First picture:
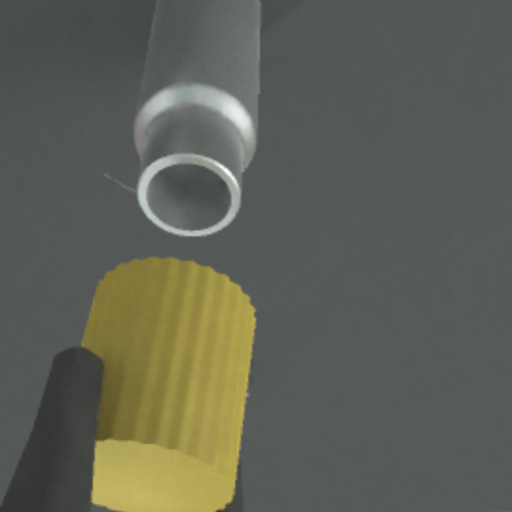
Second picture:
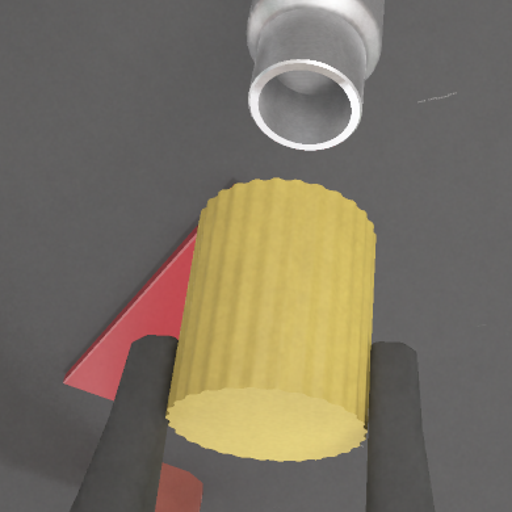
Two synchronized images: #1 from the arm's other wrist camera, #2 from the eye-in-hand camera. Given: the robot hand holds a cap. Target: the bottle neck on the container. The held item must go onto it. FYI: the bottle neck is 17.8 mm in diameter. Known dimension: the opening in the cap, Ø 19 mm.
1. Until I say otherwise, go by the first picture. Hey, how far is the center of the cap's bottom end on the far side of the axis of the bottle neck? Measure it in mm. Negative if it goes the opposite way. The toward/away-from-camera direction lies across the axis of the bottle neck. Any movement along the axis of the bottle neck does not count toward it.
0.2

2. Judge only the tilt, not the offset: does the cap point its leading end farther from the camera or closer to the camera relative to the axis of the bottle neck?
Closer

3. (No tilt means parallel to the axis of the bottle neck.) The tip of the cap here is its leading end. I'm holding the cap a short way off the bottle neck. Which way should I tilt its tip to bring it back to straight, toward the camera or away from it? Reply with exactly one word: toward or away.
away

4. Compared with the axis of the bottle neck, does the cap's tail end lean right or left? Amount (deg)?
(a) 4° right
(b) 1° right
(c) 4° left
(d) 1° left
c

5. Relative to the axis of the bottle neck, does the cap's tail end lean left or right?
Left

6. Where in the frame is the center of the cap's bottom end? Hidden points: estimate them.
(175, 311)

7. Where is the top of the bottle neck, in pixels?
(188, 198)

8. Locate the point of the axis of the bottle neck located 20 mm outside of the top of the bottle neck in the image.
(179, 284)

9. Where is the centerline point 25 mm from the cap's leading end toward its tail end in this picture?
(146, 459)

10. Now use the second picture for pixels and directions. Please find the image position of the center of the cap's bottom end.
(287, 234)

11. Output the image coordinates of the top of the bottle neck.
(304, 109)

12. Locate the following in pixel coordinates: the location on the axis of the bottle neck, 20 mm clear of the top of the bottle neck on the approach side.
(291, 204)

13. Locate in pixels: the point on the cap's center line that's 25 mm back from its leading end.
(270, 401)

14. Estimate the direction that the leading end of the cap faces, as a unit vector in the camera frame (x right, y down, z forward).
[0.05, -0.88, 0.47]

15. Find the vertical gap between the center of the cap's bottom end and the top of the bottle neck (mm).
25.4 mm

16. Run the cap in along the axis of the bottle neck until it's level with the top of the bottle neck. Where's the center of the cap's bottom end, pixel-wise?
(304, 110)

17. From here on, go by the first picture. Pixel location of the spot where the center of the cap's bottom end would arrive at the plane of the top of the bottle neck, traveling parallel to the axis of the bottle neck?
(187, 199)
